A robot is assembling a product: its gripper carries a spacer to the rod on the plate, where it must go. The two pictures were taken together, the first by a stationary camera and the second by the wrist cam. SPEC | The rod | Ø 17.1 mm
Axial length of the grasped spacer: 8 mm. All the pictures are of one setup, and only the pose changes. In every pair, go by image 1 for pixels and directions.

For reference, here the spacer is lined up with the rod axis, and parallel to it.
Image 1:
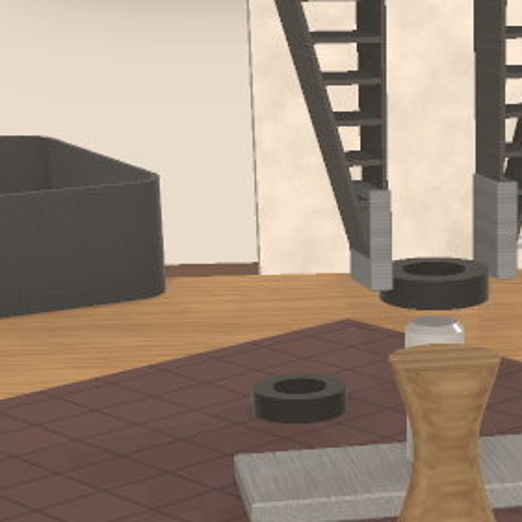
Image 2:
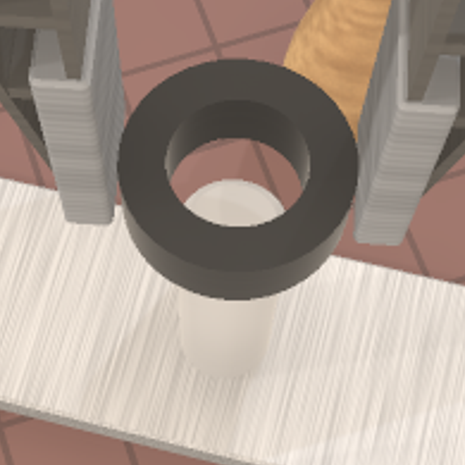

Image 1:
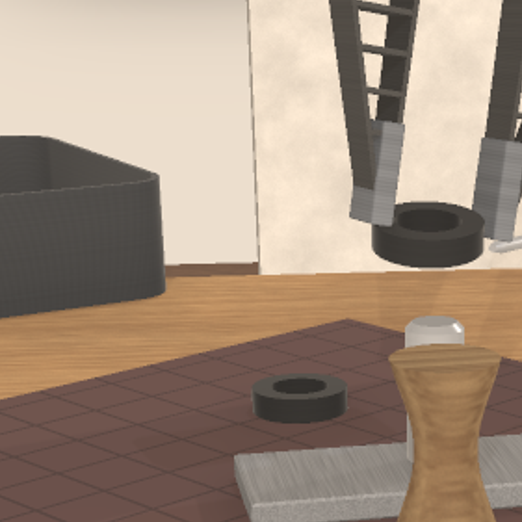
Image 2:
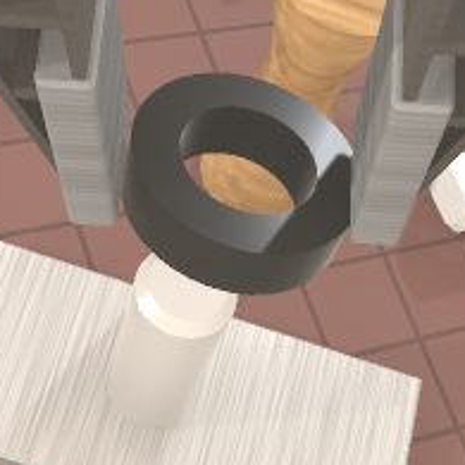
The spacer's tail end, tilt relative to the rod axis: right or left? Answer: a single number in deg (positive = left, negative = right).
-1
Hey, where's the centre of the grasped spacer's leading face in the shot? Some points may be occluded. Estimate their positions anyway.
(428, 248)
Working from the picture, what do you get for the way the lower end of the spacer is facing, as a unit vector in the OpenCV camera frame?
[-0.06, 0.88, 0.47]

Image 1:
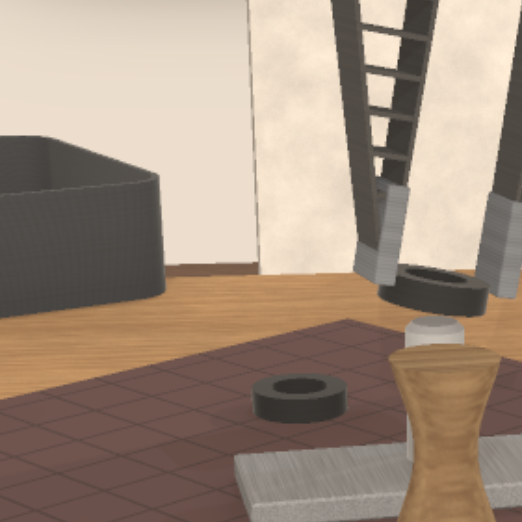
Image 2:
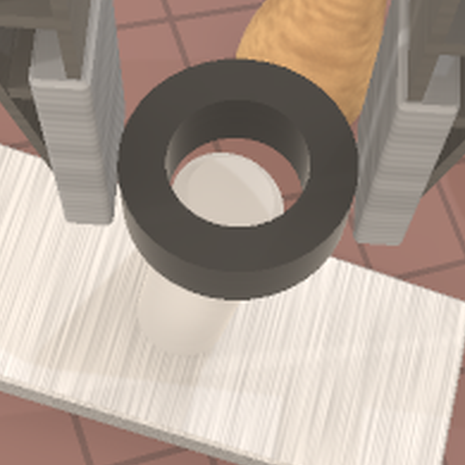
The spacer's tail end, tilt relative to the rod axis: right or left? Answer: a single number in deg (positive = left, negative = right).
-10
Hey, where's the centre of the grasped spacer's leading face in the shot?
(431, 304)
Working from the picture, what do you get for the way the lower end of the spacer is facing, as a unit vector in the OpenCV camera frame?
[-0.19, 0.95, 0.24]

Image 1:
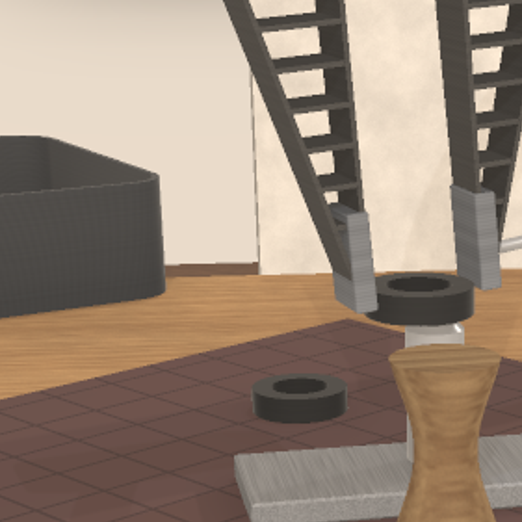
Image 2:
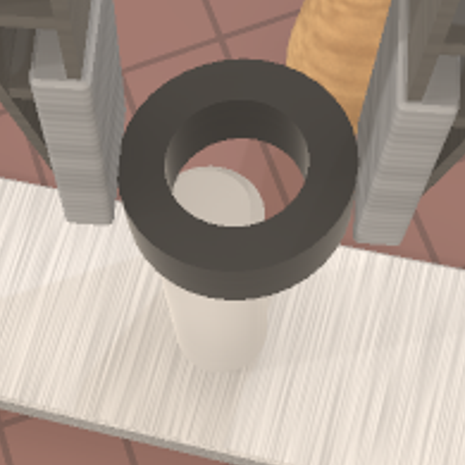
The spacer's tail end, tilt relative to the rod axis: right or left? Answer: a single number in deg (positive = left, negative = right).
0
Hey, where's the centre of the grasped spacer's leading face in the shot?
(419, 313)
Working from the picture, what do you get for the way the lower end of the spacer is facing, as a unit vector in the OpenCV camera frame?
[-0.02, 0.94, 0.33]

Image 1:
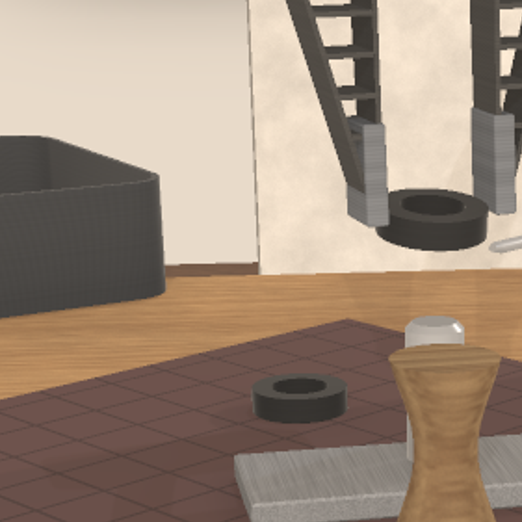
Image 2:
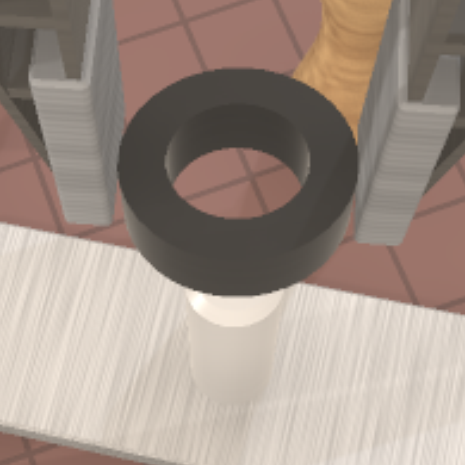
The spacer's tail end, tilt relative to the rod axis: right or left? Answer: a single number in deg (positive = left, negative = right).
-3
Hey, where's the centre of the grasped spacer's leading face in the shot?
(431, 233)
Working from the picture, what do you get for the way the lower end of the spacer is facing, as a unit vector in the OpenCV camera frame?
[-0.09, 0.90, 0.43]
